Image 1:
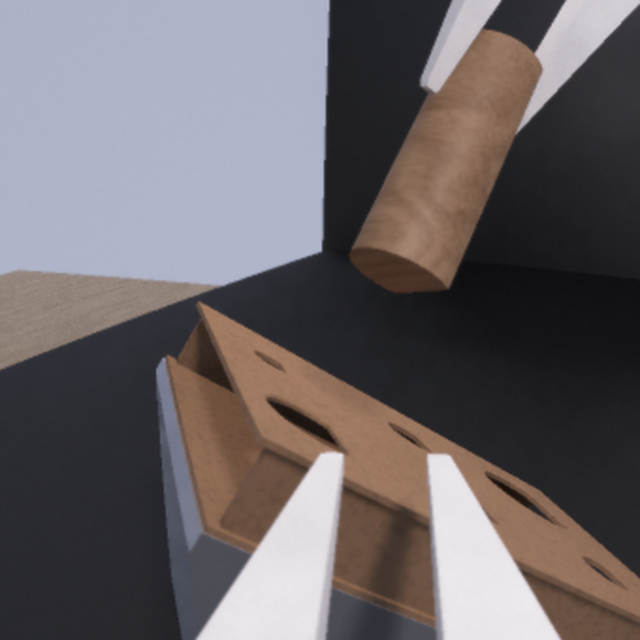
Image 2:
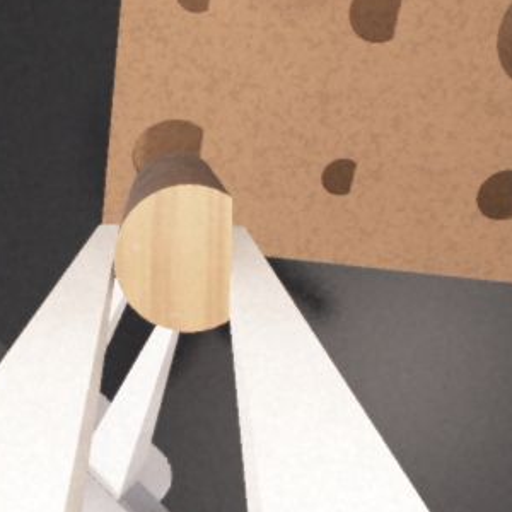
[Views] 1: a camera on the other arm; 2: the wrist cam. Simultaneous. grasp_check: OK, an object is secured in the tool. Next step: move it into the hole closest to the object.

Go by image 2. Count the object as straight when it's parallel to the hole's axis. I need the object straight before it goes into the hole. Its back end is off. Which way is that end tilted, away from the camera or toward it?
Toward the camera.
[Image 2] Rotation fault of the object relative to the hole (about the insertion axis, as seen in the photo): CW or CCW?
CCW
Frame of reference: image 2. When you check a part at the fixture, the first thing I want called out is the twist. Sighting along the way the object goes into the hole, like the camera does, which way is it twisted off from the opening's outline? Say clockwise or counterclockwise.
counterclockwise
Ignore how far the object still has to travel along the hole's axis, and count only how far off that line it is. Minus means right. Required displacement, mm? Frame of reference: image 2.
0.9 mm
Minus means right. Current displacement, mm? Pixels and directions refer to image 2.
-0.9 mm
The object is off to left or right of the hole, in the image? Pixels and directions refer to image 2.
Right
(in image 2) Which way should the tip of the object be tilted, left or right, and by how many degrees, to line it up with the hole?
Right, 1.7 degrees
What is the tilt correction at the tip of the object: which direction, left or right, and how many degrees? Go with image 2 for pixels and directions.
Right, 1.7°
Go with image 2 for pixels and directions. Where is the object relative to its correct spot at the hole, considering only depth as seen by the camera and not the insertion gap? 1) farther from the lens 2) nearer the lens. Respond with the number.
2
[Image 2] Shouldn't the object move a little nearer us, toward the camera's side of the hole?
No
